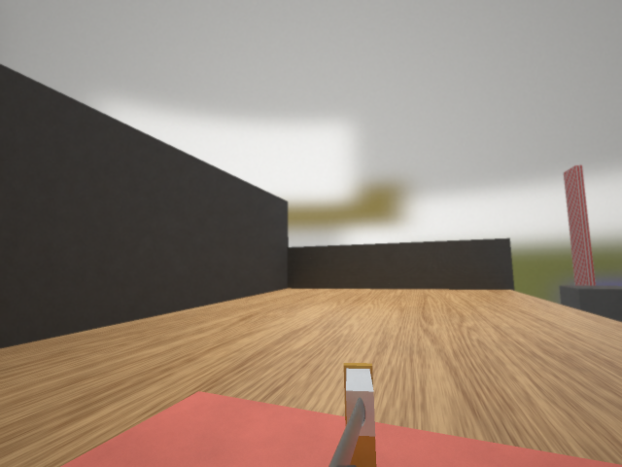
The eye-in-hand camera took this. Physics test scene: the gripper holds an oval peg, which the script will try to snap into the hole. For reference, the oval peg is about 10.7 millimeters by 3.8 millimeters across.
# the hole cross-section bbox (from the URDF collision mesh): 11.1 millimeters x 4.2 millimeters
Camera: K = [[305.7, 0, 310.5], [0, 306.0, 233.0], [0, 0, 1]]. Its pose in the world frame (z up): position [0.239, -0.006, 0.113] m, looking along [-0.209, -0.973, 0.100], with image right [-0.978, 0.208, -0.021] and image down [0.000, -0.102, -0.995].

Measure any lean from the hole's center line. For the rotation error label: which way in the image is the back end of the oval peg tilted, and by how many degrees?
Left, 8°
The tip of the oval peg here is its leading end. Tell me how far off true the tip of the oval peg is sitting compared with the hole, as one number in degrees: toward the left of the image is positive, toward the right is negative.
-8°
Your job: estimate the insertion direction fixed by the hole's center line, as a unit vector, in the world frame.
[-0.33, -0.94, 0.00]
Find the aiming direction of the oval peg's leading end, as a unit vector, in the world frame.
[-0.46, -0.88, -0.12]
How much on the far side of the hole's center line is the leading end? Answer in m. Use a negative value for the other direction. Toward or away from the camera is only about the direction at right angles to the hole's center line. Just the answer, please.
-0.0027
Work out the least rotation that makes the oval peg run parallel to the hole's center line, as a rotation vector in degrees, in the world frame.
[-6, 2, 9]
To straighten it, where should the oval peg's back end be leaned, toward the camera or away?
It should be leaned away from the camera.
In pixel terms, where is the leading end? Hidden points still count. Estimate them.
(360, 409)
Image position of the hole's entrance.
(360, 413)
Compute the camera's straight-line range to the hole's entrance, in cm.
16.8 cm
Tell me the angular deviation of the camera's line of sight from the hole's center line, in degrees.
25°
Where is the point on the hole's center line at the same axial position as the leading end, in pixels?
(360, 415)
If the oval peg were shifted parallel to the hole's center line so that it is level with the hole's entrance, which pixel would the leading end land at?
(360, 407)
